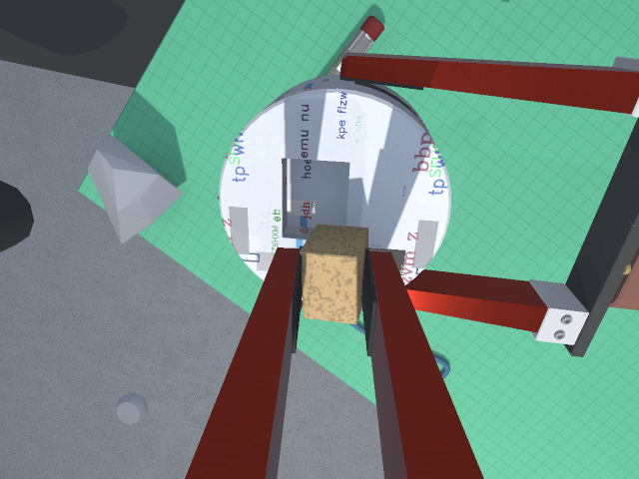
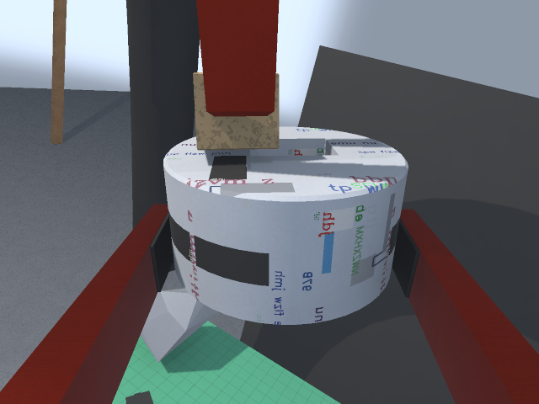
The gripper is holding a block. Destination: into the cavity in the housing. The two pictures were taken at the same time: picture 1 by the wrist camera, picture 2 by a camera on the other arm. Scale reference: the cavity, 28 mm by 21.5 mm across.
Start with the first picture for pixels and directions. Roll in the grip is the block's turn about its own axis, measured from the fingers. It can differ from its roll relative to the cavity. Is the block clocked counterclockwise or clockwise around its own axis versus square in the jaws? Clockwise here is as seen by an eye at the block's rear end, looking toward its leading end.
Counterclockwise
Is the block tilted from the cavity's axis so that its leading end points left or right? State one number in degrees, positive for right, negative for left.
9
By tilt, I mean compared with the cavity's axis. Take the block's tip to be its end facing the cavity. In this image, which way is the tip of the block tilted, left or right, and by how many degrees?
Right, 9 degrees
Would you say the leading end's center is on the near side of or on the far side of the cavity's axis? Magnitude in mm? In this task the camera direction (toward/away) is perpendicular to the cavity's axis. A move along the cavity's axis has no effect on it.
16.5 mm to the far side
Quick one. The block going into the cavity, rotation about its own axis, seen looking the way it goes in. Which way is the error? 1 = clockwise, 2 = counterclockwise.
2
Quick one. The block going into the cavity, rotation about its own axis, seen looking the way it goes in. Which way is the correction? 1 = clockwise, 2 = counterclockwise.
1
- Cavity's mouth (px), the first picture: (314, 201)
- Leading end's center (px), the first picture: (343, 257)
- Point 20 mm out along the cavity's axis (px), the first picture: (306, 227)
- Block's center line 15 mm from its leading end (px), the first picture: (333, 279)
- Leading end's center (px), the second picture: (237, 146)
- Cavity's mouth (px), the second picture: (291, 146)
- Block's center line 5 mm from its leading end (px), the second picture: (236, 129)
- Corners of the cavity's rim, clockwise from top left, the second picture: (249, 139), (325, 138), (339, 155), (250, 156)
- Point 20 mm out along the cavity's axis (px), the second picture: (293, 85)
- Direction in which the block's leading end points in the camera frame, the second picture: [0.00, 0.97, 0.25]
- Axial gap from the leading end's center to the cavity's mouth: 3.1 mm
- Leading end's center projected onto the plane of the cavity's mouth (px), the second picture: (237, 156)
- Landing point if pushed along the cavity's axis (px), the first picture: (343, 252)
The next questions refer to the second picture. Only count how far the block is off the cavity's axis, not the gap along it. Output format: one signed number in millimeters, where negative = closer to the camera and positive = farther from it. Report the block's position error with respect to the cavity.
-11.6
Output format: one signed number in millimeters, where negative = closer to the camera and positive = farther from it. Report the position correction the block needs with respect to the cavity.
11.6
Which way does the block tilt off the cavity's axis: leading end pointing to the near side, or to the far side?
Near side
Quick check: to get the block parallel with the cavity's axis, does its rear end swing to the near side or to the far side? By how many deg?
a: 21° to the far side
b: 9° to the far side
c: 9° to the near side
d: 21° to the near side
c
